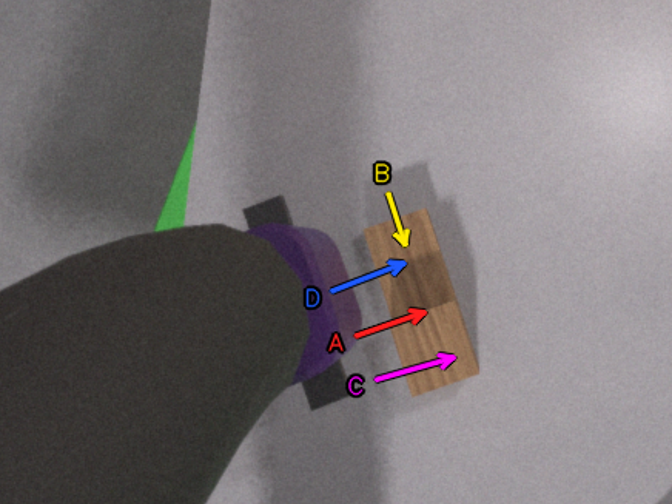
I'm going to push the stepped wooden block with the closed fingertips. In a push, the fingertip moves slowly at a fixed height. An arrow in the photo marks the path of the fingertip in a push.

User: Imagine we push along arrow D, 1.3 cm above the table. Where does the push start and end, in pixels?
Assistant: From [332, 291] to [403, 263]

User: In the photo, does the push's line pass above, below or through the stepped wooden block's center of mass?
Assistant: Above it

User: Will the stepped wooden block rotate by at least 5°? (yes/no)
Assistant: yes
